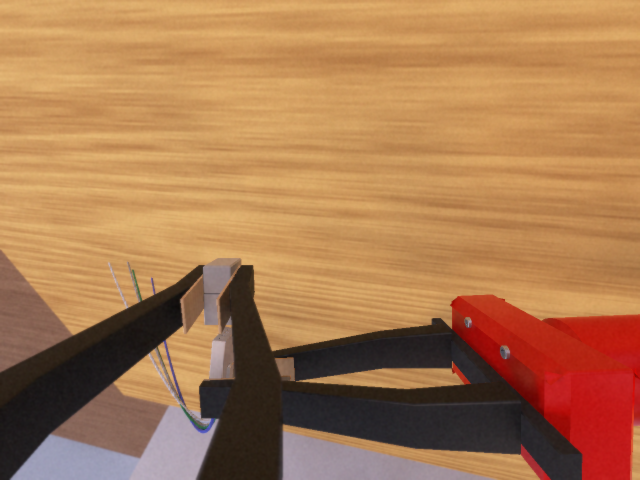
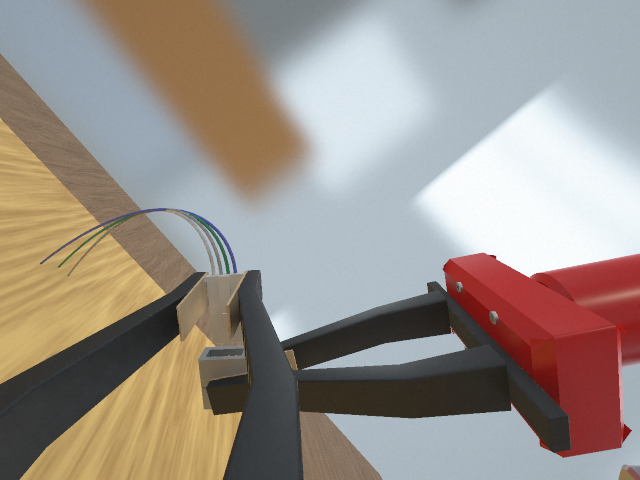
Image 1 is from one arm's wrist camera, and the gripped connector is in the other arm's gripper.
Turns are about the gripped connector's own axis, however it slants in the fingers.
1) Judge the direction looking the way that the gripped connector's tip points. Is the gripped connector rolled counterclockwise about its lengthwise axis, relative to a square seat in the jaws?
yes
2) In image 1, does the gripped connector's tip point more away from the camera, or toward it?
toward
